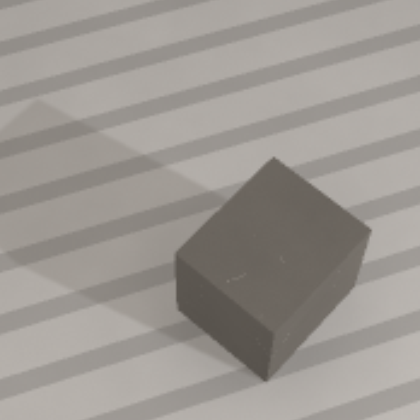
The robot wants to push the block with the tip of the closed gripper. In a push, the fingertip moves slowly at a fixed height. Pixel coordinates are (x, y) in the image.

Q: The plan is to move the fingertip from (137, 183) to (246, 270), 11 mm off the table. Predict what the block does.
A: It slides along with almost no turn.

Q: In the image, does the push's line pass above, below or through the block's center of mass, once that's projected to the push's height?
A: Through it

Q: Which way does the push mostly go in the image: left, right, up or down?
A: right
